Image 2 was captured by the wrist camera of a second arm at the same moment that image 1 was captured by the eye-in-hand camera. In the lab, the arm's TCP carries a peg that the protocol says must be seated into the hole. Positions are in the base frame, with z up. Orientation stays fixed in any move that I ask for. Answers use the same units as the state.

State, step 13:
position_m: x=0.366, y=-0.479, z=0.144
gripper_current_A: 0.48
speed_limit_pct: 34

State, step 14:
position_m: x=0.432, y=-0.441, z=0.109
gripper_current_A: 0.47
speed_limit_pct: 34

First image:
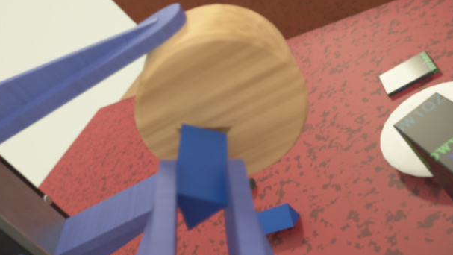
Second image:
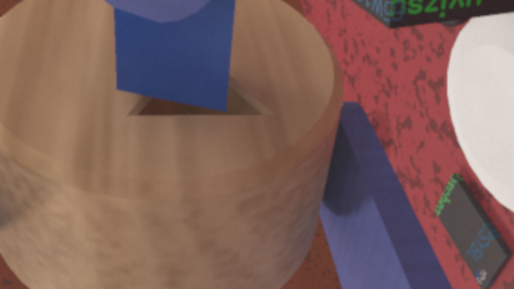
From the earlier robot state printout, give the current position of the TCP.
x=0.432, y=-0.441, z=0.109
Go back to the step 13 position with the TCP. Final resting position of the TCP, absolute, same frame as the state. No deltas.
x=0.366, y=-0.479, z=0.144
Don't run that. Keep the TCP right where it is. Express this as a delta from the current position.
x=0.000, y=0.000, z=0.000
